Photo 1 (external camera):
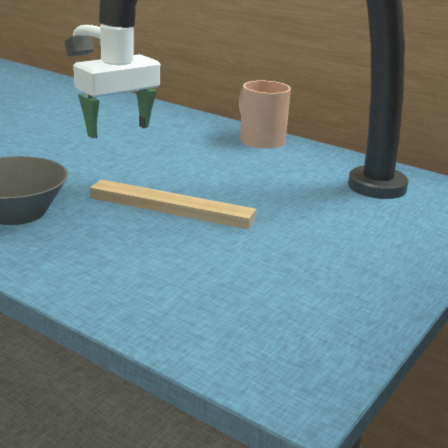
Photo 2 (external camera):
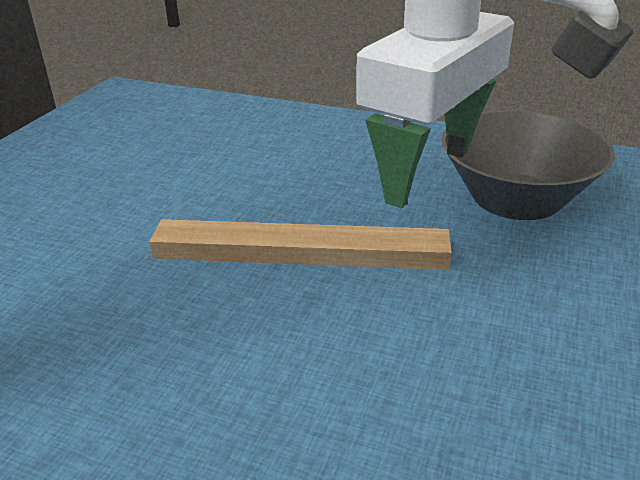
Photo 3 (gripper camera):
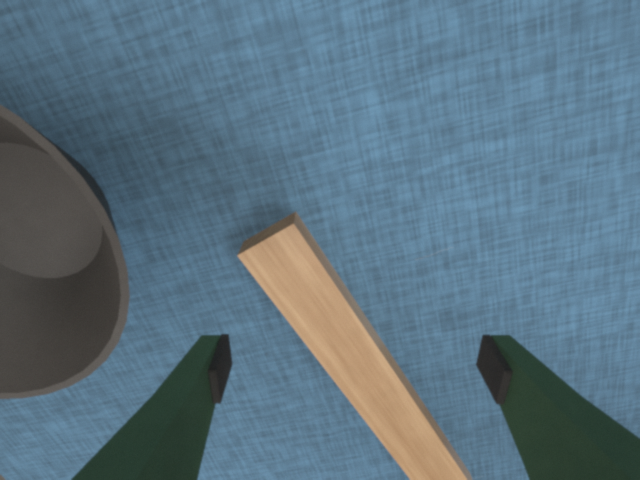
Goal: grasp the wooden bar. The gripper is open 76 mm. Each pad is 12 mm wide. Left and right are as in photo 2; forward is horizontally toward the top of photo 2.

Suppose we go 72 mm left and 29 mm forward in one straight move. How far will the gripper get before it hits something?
All the way
